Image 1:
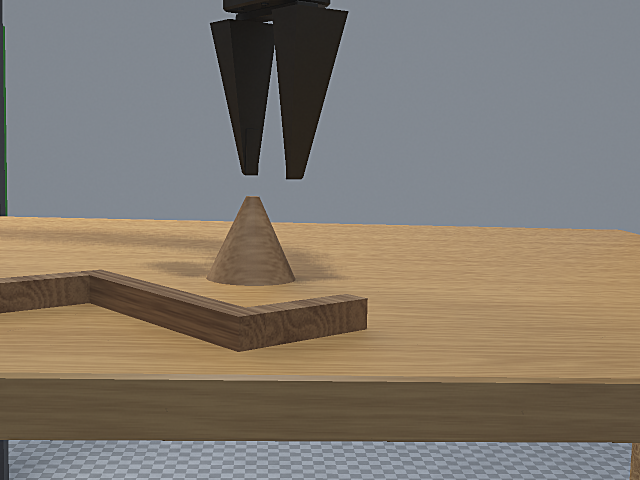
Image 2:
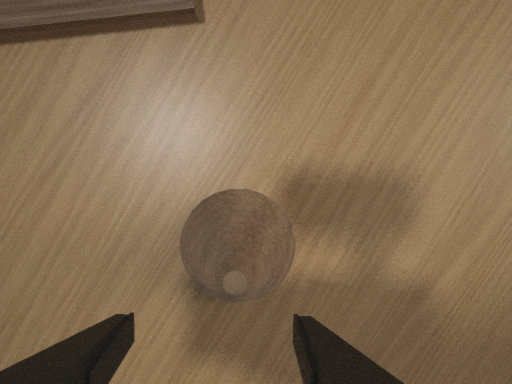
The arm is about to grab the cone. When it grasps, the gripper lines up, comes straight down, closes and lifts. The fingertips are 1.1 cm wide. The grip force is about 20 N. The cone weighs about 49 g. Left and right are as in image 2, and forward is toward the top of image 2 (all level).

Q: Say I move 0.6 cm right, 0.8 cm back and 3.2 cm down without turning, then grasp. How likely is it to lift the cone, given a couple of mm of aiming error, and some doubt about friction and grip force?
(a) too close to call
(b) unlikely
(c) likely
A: b
